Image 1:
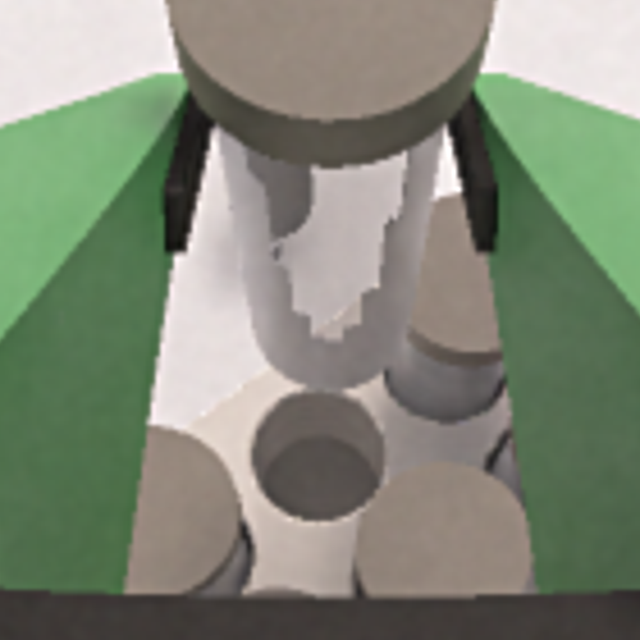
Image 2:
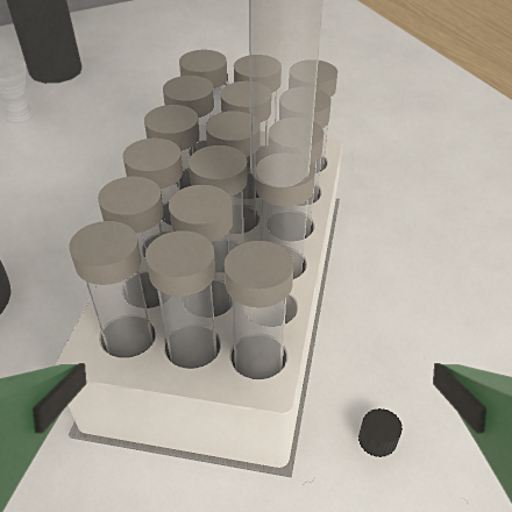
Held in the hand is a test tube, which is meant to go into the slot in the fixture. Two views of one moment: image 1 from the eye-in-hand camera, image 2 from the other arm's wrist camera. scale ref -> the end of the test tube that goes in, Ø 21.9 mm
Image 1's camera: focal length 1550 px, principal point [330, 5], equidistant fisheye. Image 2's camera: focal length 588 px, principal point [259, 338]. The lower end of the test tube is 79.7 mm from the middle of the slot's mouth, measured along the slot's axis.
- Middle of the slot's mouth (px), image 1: [318, 455]
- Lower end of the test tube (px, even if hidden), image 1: [330, 315]
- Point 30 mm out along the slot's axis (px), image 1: [317, 424]
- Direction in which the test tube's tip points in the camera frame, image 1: [0.00, 0.45, 0.89]
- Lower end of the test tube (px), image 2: [279, 171]
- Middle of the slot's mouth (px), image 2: [270, 306]
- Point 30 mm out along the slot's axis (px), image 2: [272, 260]
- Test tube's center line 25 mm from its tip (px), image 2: [282, 108]
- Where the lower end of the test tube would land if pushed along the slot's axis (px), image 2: [274, 314]
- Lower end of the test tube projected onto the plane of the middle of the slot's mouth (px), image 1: [330, 428]

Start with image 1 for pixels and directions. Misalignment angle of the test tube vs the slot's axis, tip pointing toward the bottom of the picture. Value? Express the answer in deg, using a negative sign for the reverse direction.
0

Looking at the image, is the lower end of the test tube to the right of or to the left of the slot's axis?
Right

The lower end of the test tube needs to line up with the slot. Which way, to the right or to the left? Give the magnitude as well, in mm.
2.2 mm left

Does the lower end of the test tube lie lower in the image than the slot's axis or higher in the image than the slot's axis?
Higher

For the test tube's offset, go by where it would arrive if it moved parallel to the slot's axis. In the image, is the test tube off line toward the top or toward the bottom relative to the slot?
Toward the top
